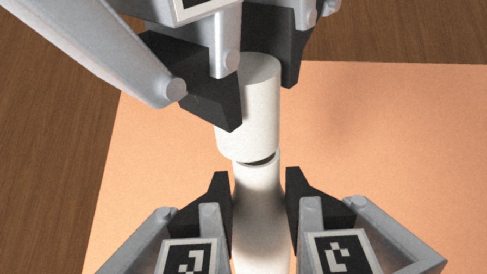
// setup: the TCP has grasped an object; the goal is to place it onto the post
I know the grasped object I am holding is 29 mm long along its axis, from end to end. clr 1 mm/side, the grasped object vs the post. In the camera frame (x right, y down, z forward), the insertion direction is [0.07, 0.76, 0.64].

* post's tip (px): x=255, y=150
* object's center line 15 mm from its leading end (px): x=245, y=106
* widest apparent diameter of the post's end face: 49 px
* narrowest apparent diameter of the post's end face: 34 px
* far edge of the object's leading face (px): x=247, y=122
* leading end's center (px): x=248, y=140
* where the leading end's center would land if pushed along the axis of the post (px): x=248, y=147
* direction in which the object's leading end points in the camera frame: [0.07, 0.77, 0.64]
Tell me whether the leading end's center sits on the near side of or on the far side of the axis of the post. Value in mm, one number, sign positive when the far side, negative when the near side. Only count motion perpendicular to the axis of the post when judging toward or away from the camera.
2.1
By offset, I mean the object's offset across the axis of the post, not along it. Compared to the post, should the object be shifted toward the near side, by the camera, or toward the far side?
Toward the near side, 2.1 mm.
